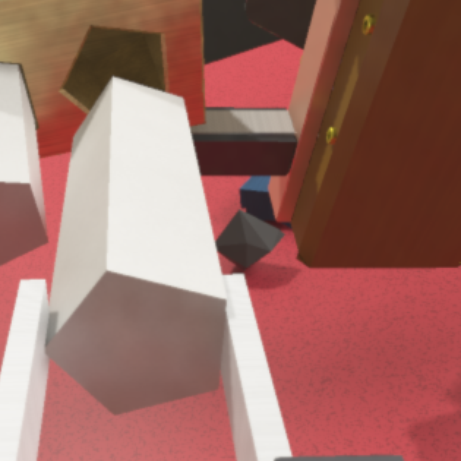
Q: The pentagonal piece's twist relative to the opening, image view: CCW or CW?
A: CW
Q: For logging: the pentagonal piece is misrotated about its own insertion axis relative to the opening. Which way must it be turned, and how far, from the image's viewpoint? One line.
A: counterclockwise 7 degrees
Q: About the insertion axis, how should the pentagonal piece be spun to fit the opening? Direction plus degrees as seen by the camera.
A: CCW 7°
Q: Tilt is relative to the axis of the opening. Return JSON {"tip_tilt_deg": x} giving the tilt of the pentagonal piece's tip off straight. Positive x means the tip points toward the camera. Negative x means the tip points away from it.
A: {"tip_tilt_deg": -14}
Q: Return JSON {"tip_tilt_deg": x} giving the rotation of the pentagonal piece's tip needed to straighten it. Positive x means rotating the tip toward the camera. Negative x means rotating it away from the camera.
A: {"tip_tilt_deg": 14}
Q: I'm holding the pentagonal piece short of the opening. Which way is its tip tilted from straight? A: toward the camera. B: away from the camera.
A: B
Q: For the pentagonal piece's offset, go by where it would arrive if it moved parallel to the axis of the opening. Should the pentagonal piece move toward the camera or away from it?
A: toward
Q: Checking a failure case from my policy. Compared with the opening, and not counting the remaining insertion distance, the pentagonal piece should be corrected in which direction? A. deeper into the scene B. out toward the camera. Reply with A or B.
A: B
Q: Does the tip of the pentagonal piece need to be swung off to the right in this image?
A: No.
